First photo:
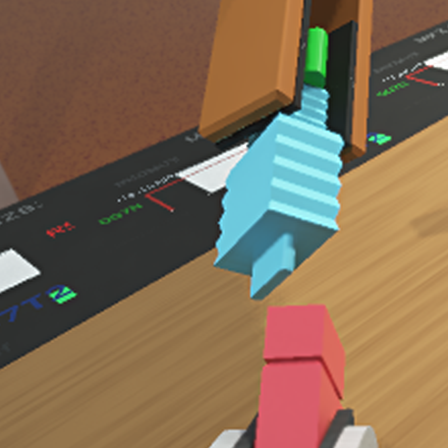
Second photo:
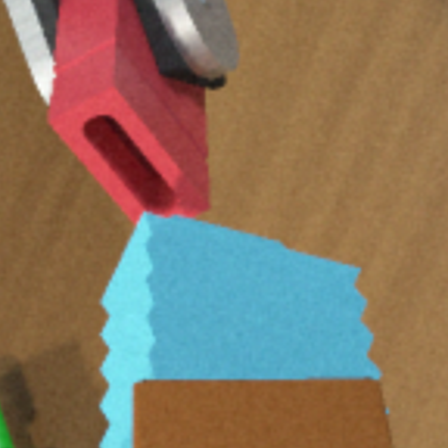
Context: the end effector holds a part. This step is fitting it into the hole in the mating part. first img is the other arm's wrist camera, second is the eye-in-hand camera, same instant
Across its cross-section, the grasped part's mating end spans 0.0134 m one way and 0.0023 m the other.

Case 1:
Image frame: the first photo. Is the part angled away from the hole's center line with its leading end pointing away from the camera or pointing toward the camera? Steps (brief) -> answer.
Leading end at (271,285)
30 mm back along its center line: (284,142)
If it were straight, that would be at (284,139)
The difference has a component of 3.6 px away from the camera
At about 3.05 px/mm, that's 3.6 / 3.05 = 1.2 mm
Its back end leans asin(1.2 / 30) = 2° that way, so its leading end points toward the camera
Final answer: Toward
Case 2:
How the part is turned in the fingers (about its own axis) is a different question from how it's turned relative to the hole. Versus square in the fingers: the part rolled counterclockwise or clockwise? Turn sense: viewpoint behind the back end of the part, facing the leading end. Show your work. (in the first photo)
Across its leading end, its midline runs from (265,283) to (277,286)
Square in the fingers, that would run from (266,283) to (275,287)
So it's rolled about 19° clockwise
Final answer: Clockwise
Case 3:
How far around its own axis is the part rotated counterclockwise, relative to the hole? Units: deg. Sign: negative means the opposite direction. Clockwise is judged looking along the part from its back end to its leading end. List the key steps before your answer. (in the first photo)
Across its leading end, its midline runs from (265,283) to (277,286)
Matched to the hole, that would run from (264,285) to (277,285)
So it's rolled about 37° counterclockwise
Final answer: 37
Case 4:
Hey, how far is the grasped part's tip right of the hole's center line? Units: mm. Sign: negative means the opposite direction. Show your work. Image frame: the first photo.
Leading end at (271,285), hole at (308,331)
Gap along the axis ≈ 11.2 mm
Pushed straight in, it lands at (265,347)
Its miss has a component of 42.0 px left
Scale that way ≈ 6.48 px/mm
Offset = 42.0 / 6.48 = 6.5 mm
Final answer: -6.5
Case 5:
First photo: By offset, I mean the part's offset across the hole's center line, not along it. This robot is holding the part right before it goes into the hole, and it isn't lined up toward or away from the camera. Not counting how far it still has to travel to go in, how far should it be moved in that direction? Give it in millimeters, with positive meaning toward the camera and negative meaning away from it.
+7.3 mm
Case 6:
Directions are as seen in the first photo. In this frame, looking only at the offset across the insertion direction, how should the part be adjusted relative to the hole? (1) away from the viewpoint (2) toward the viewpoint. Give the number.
2
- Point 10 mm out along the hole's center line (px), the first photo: (312,274)
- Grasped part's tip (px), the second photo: (225,236)
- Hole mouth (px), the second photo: (131,166)
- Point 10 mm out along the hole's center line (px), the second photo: (130,225)
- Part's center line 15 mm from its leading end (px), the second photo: (235,343)
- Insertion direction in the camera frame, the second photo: [0.01, -0.65, 0.76]
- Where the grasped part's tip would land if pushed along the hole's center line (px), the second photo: (221,169)
